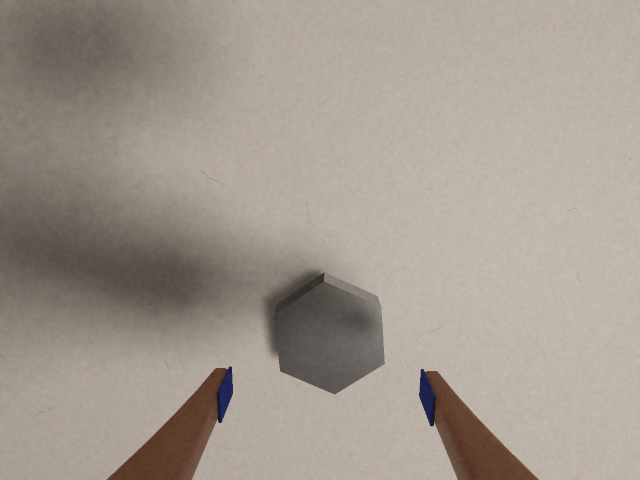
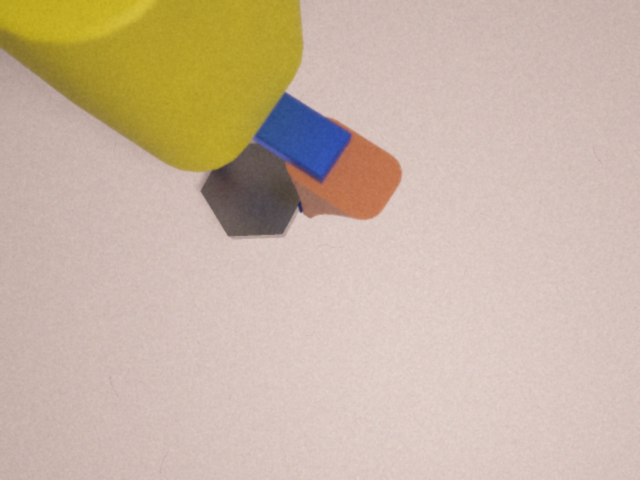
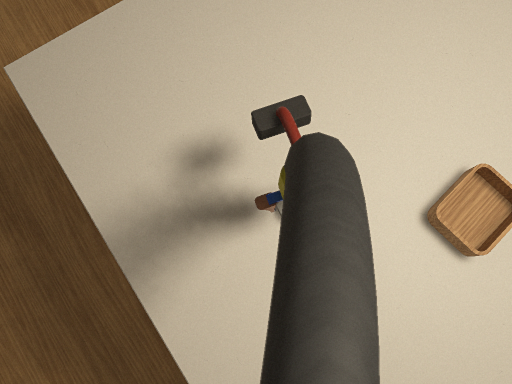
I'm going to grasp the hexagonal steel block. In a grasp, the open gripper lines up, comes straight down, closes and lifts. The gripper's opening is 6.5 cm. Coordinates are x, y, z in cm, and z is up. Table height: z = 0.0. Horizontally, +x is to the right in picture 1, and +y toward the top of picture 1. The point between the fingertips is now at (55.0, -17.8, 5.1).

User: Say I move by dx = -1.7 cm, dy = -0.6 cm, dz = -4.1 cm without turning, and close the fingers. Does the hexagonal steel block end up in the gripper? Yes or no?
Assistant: No
